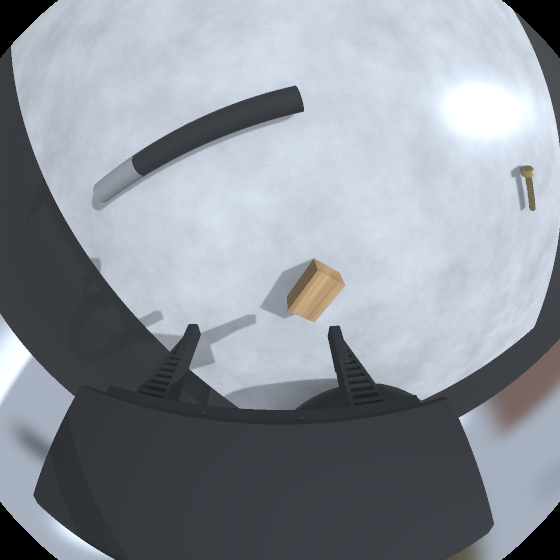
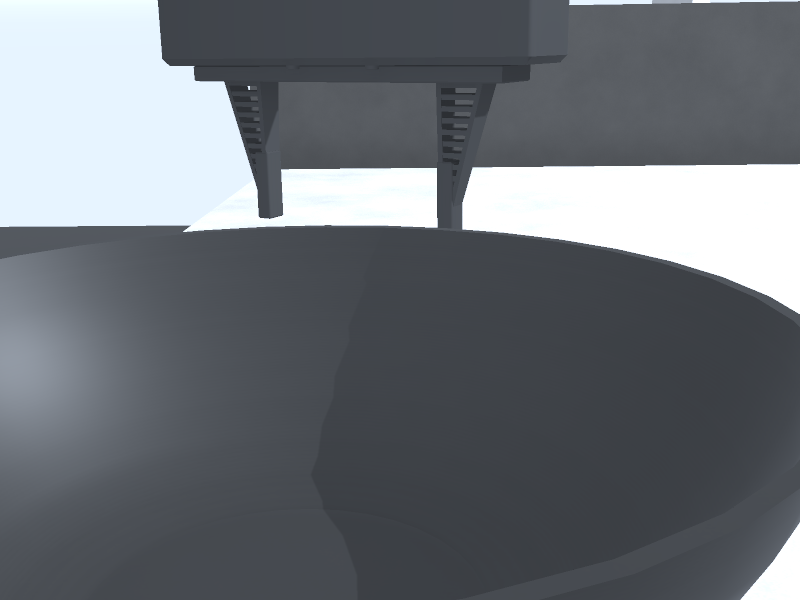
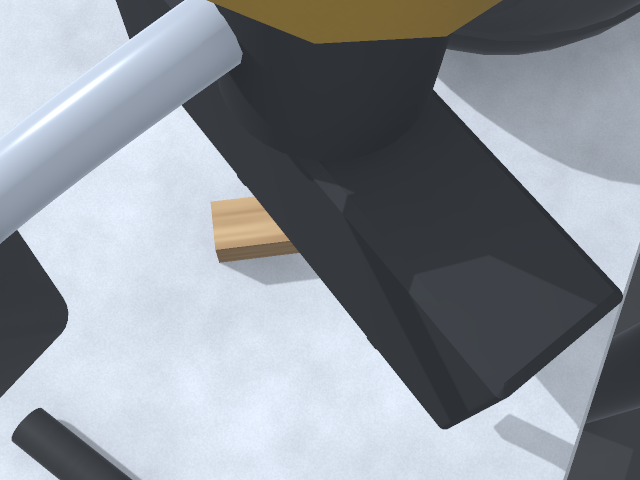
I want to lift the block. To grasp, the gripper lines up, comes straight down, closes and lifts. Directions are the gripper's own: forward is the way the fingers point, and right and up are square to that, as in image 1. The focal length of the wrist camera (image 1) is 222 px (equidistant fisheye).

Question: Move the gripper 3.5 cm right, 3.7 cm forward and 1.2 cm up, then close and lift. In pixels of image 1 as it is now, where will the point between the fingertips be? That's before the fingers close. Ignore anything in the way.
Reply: (318, 279)

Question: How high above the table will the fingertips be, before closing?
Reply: 0.6 cm

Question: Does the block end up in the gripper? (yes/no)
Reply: yes
